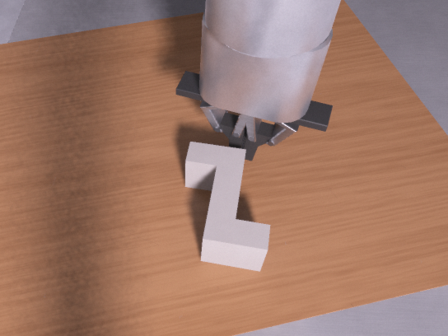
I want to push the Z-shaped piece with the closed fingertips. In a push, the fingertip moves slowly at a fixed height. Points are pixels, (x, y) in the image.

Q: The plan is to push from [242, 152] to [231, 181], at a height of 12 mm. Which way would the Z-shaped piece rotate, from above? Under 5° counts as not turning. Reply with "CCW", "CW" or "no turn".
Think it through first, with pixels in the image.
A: In the image, it goes mostly down.
The center of mass is at [223, 204].
The push's line passes through the center of mass.
Pushing down, through the center of mass, slides it with almost no turn.
Answer: no turn
